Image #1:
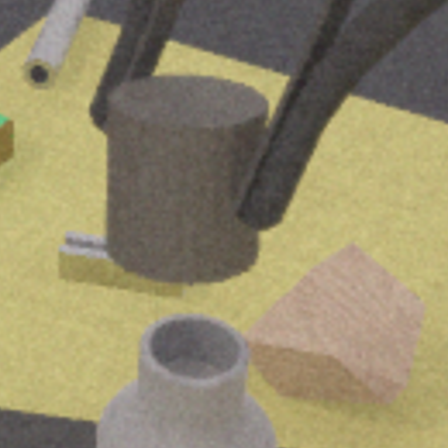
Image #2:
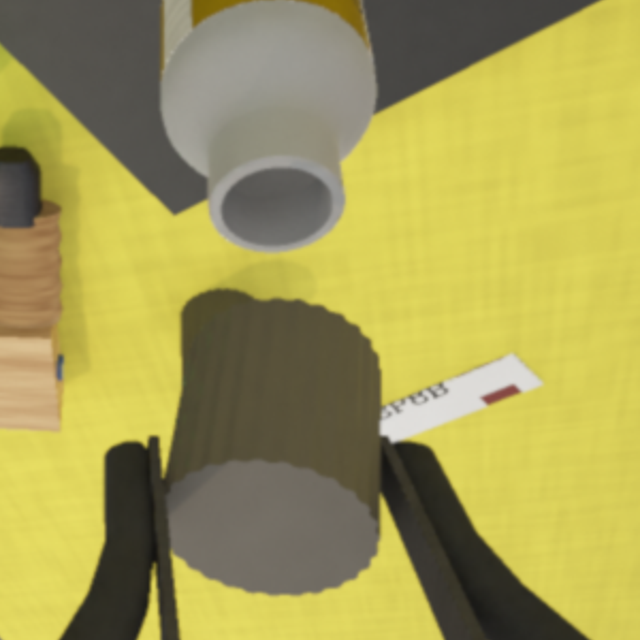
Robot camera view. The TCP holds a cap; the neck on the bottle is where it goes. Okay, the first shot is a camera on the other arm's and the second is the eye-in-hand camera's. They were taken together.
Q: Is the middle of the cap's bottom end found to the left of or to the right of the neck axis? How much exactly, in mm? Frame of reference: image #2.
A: left, 1.0 mm
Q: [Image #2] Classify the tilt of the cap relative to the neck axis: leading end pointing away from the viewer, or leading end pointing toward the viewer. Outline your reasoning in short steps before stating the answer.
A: Leading end at (282, 369)
20 mm back along its center line: (270, 491)
If it were straight, that would be at (294, 507)
The difference has a component of 14.2 px toward the viewer
At about 4.32 px/mm, that's 14.2 / 4.32 = 3.3 mm
Its back end leans asin(3.3 / 20) = 9° that way, so its leading end points away from the viewer
Answer: away
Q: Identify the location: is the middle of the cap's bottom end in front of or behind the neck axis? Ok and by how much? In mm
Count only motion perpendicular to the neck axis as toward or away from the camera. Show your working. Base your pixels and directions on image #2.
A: Image #2: leading end at (282, 369), neck at (276, 208)
Image #1: leading end at (181, 249), neck at (194, 347)
Let g be the gap along the axis, d the offset away from image #2's camera, and s the offset to the right in image #2
s ≈ -1.0 mm
In image #2 it looks 20.6 mm out along the axis: 0.71 g + 0.7 d = 20.6
In image #1 it looks 15.3 mm out along the axis: 0.75 g - 0.58 d - 0.32 s = 15.3
Solving: g = 23.9 mm, d = 5.1 mm
Answer: behind, 5.1 mm
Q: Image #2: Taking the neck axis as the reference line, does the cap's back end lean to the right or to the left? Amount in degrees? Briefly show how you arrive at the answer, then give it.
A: Leading end at (282, 369)
20 mm back along its center line: (270, 491)
If it were straight, that would be at (294, 507)
The difference has a component of 21.9 px to the left
At about 8.75 px/mm, that's 21.9 / 8.75 = 2.5 mm
Its back end leans asin(2.5 / 20) = 7° that way, so its leading end points to the right
Answer: left, 7 deg
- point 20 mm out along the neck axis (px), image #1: (202, 255)
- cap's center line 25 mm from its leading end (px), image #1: (187, 104)
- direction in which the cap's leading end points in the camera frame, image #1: [0.02, 0.94, 0.34]
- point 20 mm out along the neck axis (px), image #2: (286, 320)
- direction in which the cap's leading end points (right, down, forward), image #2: [0.20, -0.67, 0.72]
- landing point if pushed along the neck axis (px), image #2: (271, 234)
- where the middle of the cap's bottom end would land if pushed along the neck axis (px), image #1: (173, 360)
